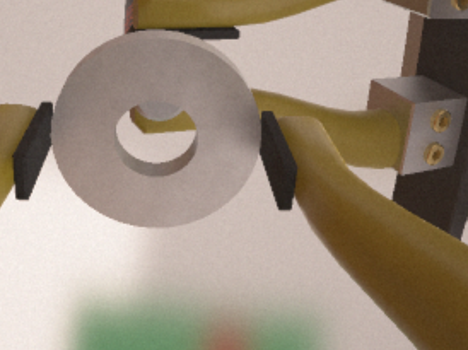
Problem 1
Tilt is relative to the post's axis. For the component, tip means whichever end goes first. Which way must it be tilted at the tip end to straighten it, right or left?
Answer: left
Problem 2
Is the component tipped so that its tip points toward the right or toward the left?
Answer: Its tip points toward the right.
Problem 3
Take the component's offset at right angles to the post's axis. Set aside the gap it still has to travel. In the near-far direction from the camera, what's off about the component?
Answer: It's too far from the camera.
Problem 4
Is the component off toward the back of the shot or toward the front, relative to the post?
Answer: Toward the back
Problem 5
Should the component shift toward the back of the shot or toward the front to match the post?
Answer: Toward the front
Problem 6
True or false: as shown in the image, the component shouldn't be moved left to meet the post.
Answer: True
